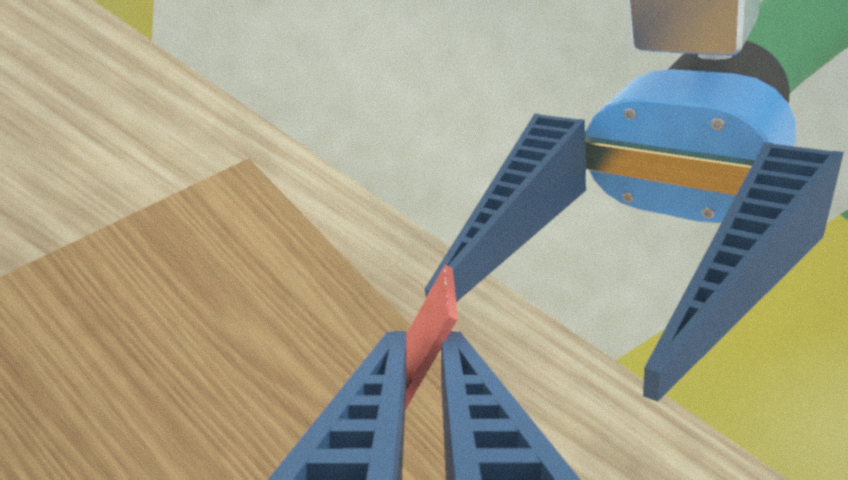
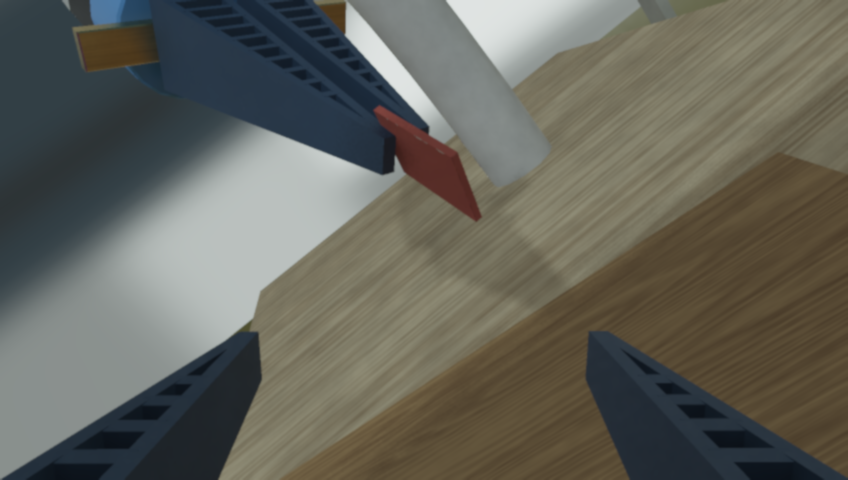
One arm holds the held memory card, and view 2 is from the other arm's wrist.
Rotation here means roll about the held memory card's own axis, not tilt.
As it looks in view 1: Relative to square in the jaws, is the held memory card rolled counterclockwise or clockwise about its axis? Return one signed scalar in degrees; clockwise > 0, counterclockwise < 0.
27
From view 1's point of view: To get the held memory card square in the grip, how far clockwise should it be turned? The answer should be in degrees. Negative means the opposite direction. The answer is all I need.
-27
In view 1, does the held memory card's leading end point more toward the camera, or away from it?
Away
